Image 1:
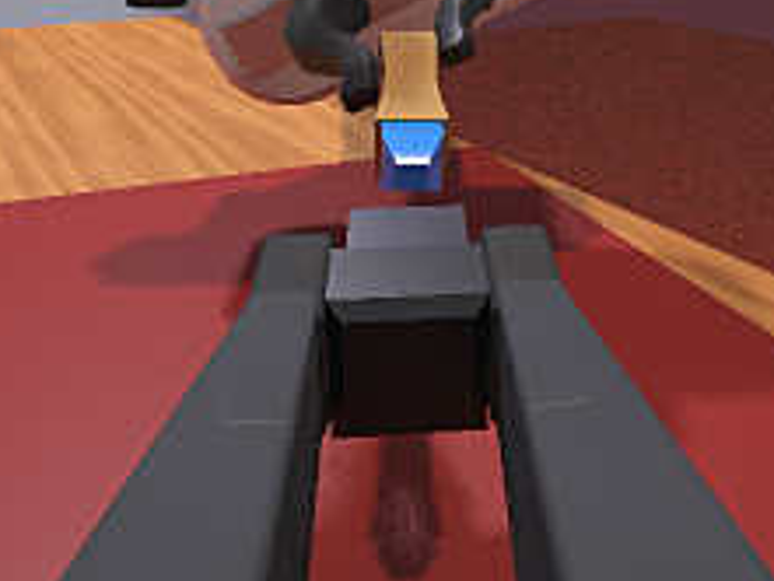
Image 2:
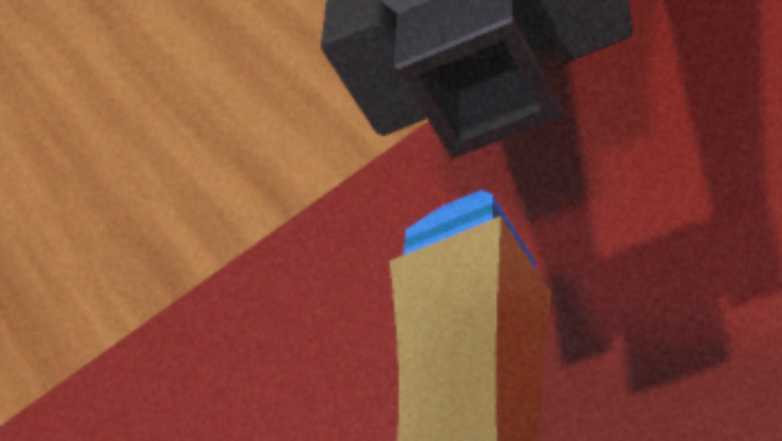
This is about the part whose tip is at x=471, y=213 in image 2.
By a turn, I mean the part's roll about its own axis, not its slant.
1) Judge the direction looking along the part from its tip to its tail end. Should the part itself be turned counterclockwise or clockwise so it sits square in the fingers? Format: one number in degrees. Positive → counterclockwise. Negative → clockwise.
28
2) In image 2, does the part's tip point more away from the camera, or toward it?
Away
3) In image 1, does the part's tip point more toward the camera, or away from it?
Toward
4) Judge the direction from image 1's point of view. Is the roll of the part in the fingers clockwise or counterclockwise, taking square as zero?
Clockwise
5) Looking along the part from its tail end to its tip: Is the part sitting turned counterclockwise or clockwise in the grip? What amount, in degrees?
28° counterclockwise
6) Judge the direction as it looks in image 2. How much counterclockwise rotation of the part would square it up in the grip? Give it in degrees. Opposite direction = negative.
-28
